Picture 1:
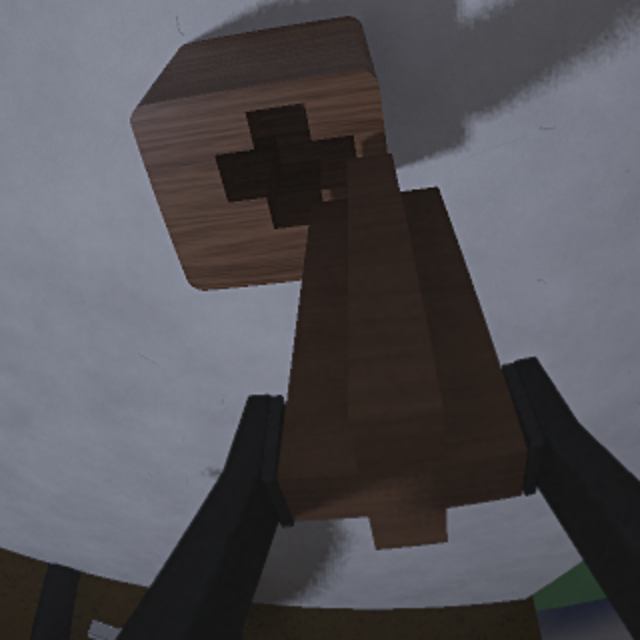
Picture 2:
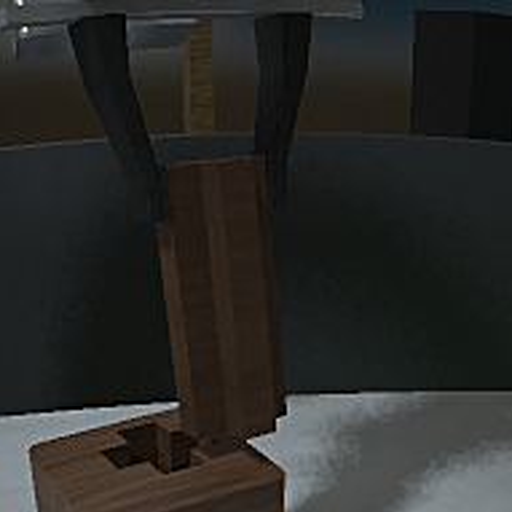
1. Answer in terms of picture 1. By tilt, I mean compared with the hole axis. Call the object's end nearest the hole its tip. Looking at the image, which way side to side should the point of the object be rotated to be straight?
Left
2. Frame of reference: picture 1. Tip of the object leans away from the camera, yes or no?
Yes
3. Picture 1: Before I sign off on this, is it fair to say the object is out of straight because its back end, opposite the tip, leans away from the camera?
No
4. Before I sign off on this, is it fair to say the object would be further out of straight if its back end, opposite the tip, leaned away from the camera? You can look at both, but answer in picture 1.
No
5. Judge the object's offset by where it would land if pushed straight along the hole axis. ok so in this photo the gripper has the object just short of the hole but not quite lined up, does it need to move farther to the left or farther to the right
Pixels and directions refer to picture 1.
farther to the left
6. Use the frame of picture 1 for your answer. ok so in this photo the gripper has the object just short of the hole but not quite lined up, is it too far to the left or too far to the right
too far to the right
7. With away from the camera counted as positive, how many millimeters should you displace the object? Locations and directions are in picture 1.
-10 mm
